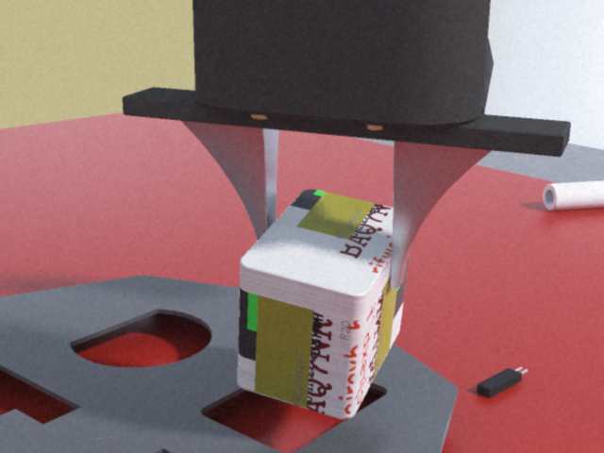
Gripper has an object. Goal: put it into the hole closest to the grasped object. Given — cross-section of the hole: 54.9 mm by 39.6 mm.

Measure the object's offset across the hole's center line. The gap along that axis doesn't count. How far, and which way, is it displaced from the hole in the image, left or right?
8.0 mm right
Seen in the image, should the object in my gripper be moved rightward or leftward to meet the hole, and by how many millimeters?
Leftward, 8.0 mm
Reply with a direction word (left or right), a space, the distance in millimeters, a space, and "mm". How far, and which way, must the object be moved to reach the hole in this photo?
left 8.0 mm
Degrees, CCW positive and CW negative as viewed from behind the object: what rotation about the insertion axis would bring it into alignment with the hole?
-18°
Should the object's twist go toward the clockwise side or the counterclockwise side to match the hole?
clockwise
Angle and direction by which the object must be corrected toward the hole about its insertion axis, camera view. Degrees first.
18° clockwise
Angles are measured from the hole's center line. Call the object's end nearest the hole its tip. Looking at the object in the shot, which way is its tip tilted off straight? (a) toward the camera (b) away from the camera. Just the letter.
b
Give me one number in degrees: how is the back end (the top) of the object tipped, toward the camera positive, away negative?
+12°
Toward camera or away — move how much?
1.2 mm away from the camera.
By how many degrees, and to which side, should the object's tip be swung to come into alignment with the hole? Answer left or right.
2 degrees, right
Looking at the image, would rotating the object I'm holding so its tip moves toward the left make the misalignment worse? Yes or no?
Yes
